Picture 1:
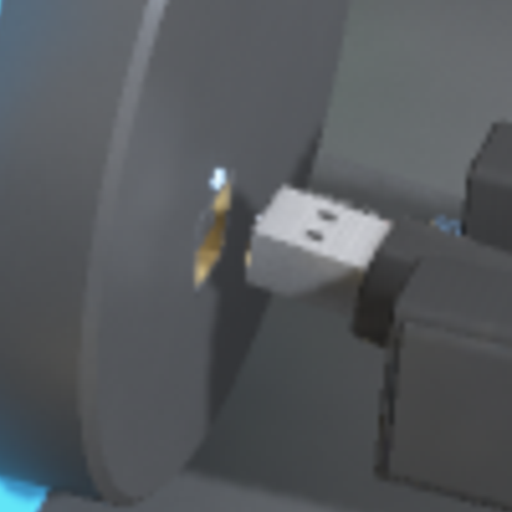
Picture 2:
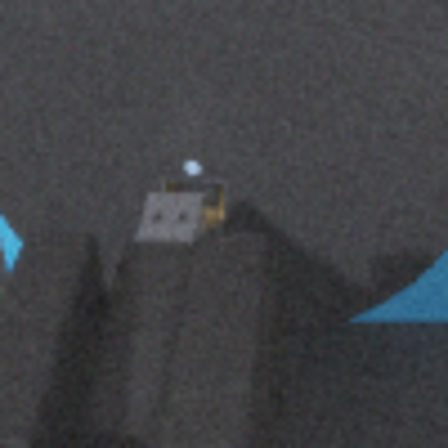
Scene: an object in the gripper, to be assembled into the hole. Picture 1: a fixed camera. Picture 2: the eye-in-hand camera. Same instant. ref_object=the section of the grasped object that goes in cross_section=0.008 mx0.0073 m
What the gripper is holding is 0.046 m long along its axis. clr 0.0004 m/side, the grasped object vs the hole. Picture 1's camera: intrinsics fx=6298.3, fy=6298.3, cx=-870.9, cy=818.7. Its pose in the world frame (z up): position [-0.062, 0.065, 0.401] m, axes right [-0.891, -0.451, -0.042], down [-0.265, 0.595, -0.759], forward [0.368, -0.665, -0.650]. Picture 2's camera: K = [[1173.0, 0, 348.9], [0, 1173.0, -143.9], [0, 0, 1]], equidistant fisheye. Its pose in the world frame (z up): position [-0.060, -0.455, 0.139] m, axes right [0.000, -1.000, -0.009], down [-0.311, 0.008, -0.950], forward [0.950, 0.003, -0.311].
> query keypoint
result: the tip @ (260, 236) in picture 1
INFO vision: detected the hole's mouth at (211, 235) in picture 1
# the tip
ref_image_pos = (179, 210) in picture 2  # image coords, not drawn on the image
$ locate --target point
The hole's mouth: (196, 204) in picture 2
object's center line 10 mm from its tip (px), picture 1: (356, 269)
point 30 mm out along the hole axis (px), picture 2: (170, 333)
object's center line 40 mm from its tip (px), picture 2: (131, 419)
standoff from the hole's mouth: 5 mm
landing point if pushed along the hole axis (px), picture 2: (183, 190)
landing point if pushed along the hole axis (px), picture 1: (207, 223)
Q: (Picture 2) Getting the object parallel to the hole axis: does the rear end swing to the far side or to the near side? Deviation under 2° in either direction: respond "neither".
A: near side
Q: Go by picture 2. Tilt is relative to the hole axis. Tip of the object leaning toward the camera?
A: Yes
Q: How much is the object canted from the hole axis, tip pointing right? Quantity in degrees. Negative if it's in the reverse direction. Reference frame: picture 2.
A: +1
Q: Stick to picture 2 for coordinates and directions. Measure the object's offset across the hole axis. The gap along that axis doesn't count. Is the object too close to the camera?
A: Yes.
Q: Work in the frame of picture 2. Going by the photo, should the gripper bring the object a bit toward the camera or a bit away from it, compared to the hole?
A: A bit away from the camera, 2 mm.
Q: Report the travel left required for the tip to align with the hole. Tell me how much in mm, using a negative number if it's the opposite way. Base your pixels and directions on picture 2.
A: -2
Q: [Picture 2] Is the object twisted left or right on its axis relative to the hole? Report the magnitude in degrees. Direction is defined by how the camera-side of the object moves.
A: left, 2°
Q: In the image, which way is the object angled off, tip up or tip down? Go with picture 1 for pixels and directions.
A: Tip up
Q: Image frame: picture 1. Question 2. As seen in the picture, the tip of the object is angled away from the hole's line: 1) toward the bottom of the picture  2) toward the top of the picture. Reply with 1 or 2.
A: 2
